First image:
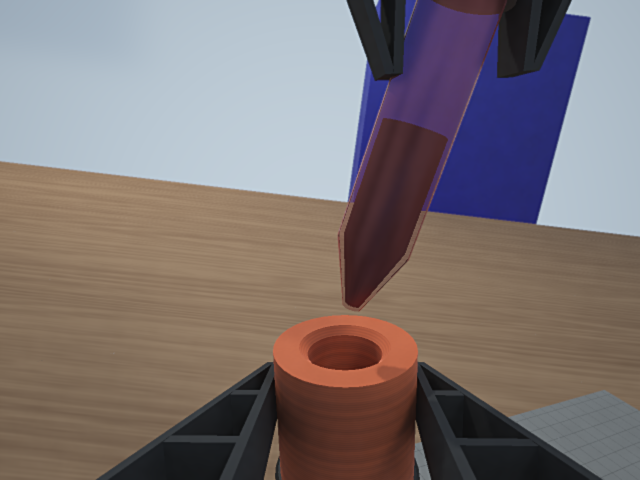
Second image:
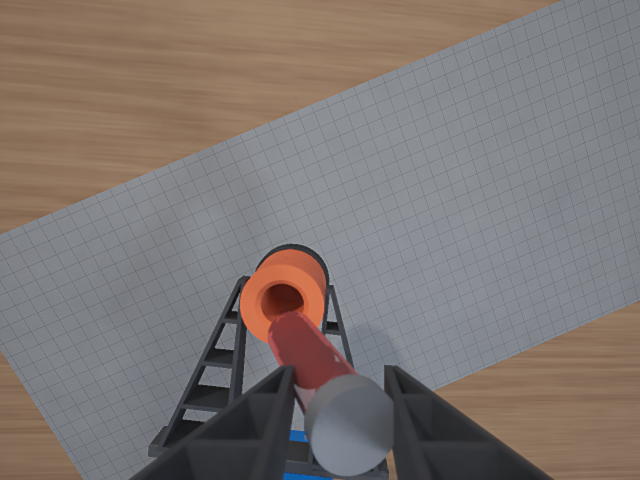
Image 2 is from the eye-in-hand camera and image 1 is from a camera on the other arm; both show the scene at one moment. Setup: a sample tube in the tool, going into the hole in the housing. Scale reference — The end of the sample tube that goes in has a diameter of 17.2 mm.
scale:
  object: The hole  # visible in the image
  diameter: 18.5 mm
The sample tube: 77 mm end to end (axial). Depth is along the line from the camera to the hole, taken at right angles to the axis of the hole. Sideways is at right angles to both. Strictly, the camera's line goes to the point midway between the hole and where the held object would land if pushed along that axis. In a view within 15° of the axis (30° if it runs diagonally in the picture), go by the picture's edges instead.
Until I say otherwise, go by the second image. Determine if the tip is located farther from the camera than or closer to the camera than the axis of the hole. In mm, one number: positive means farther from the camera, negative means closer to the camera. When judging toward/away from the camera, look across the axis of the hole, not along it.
1.7
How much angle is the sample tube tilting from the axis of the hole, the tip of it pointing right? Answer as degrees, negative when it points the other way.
-17.8
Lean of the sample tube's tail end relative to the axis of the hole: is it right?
yes
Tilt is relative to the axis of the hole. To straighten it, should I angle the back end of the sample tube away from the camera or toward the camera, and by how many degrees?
Away from the camera, 8.4 degrees
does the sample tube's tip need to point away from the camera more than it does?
no
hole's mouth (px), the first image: (344, 345)
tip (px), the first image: (351, 307)
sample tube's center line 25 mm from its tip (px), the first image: (387, 206)
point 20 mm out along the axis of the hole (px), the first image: (343, 268)
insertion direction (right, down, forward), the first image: [0.03, 0.97, 0.25]
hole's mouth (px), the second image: (281, 306)
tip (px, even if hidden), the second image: (282, 320)
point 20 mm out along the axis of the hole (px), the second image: (274, 323)
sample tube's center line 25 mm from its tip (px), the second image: (297, 344)
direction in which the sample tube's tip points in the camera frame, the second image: [-0.30, -0.13, 0.95]
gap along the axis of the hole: 11.1 mm
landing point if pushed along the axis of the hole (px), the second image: (285, 311)
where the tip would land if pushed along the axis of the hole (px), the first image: (351, 349)
